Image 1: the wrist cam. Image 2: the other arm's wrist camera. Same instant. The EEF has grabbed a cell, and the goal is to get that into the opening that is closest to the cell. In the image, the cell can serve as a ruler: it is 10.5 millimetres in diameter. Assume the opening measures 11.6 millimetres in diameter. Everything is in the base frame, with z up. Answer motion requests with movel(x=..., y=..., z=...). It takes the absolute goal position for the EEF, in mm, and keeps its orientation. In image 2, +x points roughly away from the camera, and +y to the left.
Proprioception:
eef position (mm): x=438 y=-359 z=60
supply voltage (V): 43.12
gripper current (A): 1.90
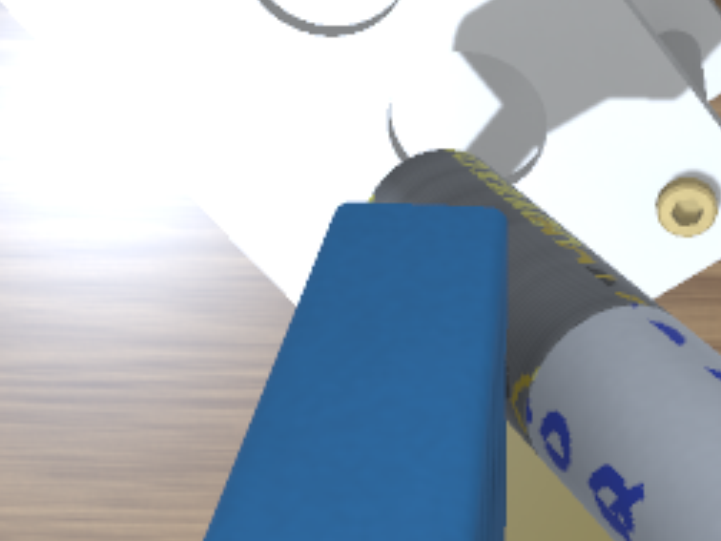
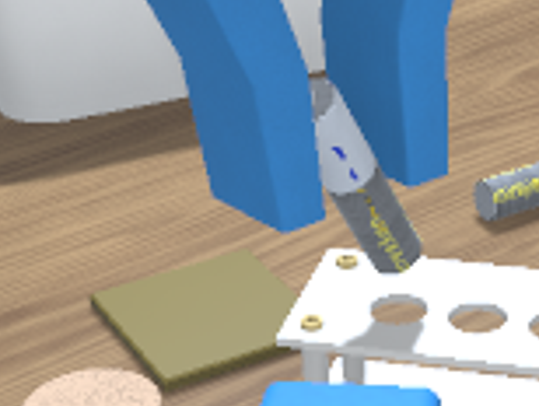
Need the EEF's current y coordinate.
-359 mm
